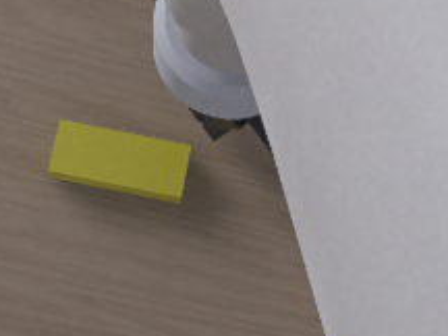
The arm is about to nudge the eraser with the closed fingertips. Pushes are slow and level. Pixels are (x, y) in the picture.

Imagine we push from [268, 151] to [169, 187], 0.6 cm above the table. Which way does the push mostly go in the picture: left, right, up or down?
left

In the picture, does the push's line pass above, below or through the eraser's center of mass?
Below it

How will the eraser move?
It slides, and turns clockwise by about 15° (seen from above).
